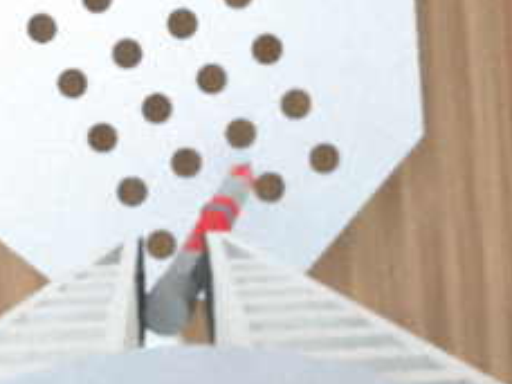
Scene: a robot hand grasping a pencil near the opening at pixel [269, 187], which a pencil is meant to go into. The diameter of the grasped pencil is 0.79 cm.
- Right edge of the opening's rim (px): x=285, y=187
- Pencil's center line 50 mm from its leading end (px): x=217, y=219
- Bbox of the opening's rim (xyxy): [253, 171, 285, 203]
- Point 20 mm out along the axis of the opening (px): x=279, y=201
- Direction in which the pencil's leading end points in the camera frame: [0.23, -0.20, 0.95]
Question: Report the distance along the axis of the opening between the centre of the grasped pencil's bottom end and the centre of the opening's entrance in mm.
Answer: Hard to tell from nearly end-on: about 0 to 5 mm. A look from the side would help.
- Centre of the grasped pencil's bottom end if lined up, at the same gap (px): x=269, y=187
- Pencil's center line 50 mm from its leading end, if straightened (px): x=272, y=198
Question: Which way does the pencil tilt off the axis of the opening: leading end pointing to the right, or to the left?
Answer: Right
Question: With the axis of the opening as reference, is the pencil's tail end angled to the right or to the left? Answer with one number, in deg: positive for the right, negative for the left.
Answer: -13.1
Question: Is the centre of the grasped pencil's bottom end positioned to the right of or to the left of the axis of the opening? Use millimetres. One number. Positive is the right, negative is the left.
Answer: -5.7
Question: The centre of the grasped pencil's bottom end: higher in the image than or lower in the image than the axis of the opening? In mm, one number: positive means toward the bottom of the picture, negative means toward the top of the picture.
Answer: -6.5
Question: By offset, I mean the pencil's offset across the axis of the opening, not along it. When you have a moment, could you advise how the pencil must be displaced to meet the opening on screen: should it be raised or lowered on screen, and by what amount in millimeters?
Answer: Lowered, 6.5 mm
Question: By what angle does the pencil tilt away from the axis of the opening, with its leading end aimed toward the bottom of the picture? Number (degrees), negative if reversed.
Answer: -5.4
